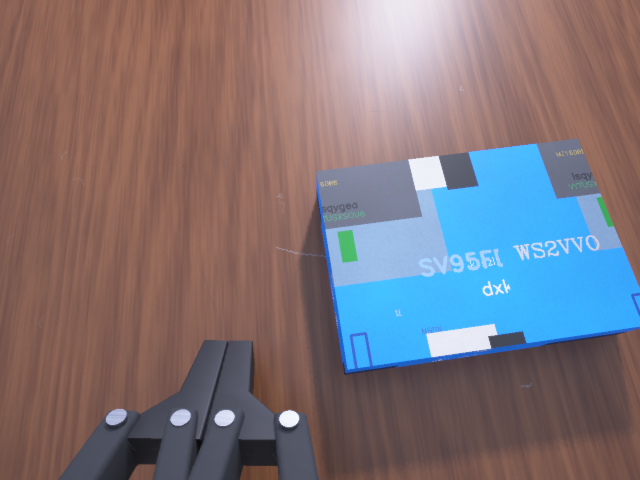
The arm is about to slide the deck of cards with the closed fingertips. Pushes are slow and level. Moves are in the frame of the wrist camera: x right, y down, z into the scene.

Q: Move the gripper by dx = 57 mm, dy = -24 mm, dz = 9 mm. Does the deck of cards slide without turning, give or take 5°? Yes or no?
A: Yes

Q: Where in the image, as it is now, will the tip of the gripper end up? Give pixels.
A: (414, 269)
